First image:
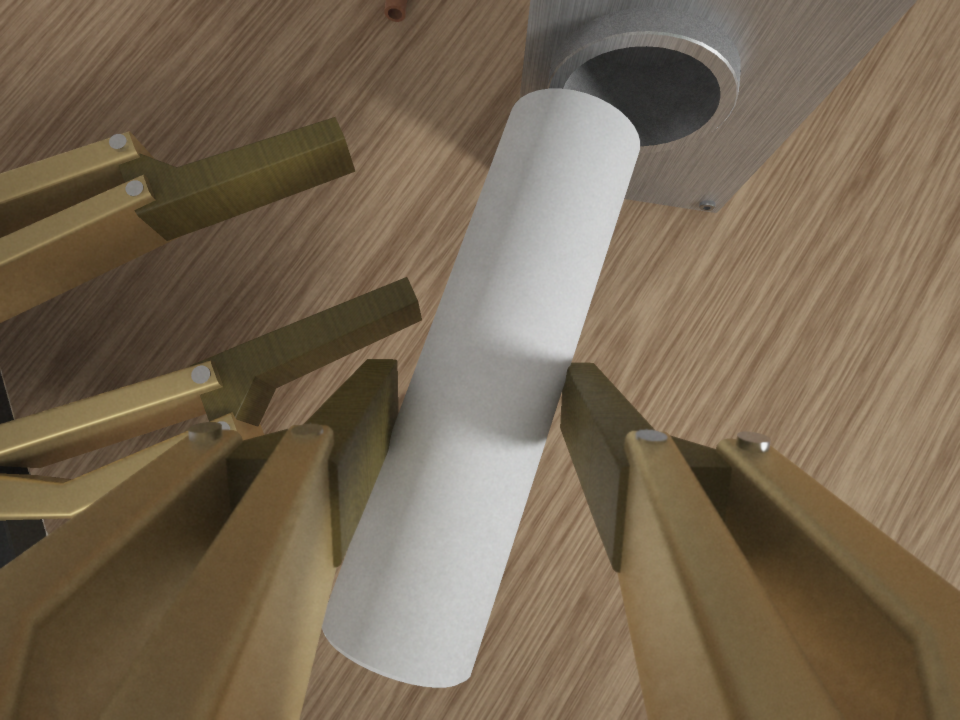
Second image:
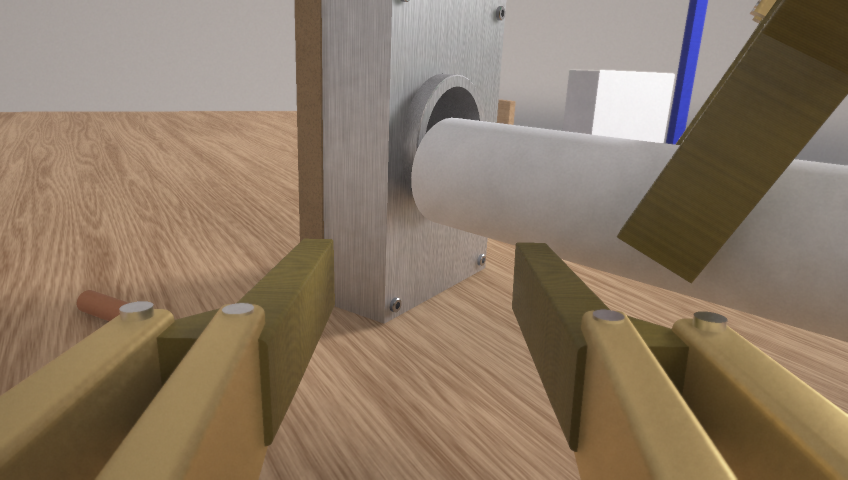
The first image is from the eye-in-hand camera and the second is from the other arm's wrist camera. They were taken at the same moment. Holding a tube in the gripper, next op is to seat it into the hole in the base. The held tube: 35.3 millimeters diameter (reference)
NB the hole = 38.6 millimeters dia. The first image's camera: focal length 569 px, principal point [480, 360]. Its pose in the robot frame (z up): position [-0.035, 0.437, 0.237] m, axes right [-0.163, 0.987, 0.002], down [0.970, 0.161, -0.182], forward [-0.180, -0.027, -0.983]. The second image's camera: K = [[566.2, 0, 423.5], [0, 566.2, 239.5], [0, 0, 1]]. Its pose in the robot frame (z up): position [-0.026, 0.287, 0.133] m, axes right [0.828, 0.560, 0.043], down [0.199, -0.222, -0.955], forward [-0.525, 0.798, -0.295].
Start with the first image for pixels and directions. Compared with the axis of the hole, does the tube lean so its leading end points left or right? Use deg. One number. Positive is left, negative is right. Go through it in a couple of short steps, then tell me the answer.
Leading end at [573, 136]
50 mm back along its center line: [513, 309]
If it were straight, that would be at [546, 317]
The difference has a component of 33.7 px left
At about 4.02 px/mm, that's 33.7 / 4.02 = 8.4 mm
Its back end leans asin(8.4 / 50) = 10° that way, so its leading end points right
Answer: -10
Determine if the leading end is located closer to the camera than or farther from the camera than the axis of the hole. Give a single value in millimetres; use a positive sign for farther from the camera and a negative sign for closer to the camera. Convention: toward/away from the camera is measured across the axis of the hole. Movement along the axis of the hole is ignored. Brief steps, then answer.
The first image: leading end at [573, 136], hole at [637, 102]
The second image: leading end at [448, 171], hole at [454, 142]
Let g be the gap along the axis, d the offset away from the first image's camera, and s the offset to the right in the first image
s ≈ -15.1 mm
In the first image it looks 8.4 mm out along the axis: 0.81 g + 0.59 d + 0.03 s = 8.4
In the second image it looks 9.7 mm across the axis (down is positive): 0.96 d - 0.28 s = 9.7
Solving: g = 6.8 mm, d = 5.7 mm
Answer: 5.7
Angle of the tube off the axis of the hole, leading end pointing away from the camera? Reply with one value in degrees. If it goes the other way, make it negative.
1
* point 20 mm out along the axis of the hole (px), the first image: [628, 174]
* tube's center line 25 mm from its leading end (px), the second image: [509, 184]
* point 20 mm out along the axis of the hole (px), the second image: [505, 148]
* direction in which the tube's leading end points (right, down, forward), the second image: [-0.72, -0.23, 0.65]
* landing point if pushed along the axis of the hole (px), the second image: [431, 168]
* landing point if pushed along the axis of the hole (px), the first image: [576, 113]
